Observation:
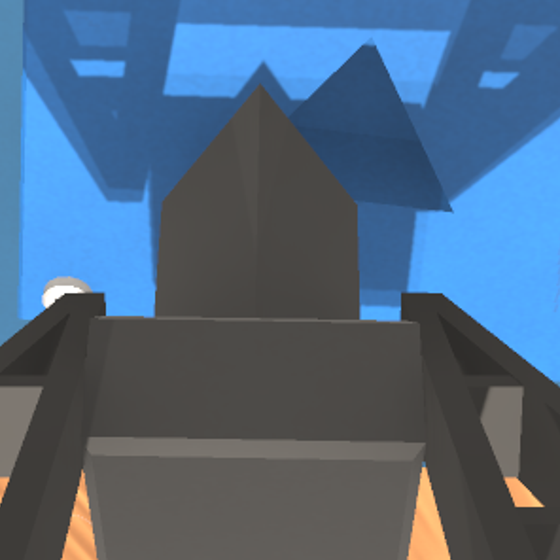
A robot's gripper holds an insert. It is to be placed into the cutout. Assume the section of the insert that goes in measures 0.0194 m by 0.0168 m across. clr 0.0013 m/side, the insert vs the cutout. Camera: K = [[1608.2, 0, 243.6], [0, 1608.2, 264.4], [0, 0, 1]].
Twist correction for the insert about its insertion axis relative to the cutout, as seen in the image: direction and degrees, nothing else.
clockwise 6°

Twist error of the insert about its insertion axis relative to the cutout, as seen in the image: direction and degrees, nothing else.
counterclockwise 6°

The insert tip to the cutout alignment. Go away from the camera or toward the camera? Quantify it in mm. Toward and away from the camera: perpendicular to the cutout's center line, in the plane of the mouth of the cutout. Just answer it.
toward, 0.2 mm

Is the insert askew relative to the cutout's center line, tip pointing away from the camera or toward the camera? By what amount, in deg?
toward, 6°

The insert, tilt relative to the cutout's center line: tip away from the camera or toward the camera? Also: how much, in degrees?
toward, 6°

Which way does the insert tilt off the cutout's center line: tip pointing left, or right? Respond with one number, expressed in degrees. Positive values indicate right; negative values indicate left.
-2

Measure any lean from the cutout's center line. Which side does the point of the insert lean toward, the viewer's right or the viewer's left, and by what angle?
The viewer's left, 2°

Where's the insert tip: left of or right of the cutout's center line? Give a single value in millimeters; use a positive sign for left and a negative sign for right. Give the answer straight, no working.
8.5

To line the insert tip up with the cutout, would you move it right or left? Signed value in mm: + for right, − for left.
8.5
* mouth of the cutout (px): (347, 147)
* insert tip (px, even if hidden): (259, 158)
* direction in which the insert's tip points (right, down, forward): [0.02, -0.78, 0.62]
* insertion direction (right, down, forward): [0.05, -0.72, 0.69]
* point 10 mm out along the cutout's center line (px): (346, 219)
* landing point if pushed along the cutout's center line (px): (260, 145)
